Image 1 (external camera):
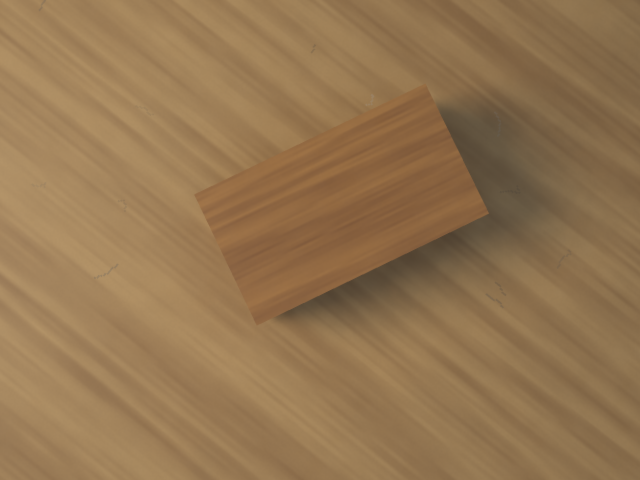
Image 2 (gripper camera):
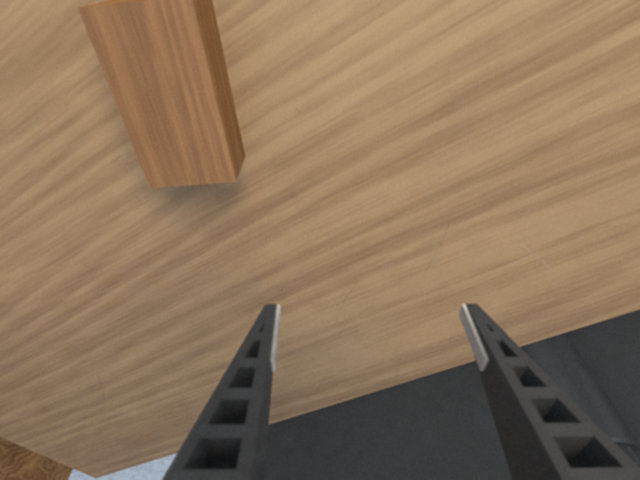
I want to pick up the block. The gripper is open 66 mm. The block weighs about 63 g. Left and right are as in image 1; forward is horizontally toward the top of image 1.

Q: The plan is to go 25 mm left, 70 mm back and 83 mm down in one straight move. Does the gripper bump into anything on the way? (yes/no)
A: yes
